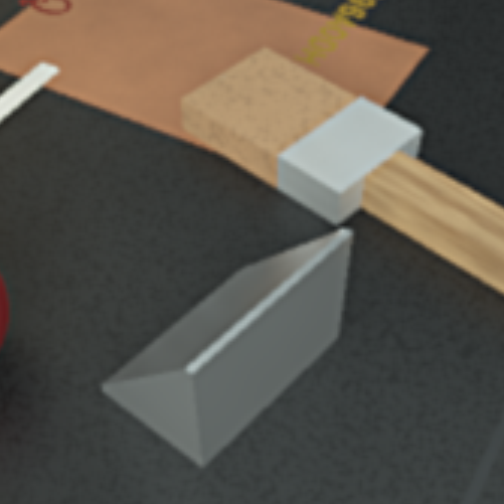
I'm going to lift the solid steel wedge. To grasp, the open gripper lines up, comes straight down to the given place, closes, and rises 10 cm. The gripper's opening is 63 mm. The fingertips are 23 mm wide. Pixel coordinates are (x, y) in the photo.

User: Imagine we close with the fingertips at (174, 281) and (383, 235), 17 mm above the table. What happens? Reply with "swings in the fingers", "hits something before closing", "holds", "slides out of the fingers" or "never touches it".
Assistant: slides out of the fingers
